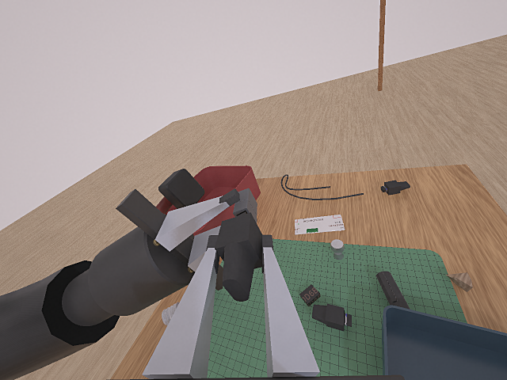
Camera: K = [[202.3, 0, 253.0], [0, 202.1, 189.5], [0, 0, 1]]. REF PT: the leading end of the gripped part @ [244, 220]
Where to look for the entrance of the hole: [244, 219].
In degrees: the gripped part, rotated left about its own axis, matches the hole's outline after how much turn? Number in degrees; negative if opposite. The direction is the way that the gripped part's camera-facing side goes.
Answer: 2
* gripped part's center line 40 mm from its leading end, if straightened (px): [237, 278]
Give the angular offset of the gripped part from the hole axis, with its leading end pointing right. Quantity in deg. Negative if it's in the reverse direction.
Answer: 0
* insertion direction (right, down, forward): [0.04, -0.53, 0.85]
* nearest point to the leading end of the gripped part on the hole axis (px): [244, 222]
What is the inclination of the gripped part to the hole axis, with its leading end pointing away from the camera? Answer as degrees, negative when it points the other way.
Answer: 0
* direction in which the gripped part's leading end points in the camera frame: [0.04, -0.53, 0.85]
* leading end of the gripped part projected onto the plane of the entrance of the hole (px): [244, 217]
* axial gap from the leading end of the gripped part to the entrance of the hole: 2.9 mm
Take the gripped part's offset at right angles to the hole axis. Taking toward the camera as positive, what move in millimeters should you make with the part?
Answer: -1.7 mm
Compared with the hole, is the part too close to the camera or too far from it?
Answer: Too close
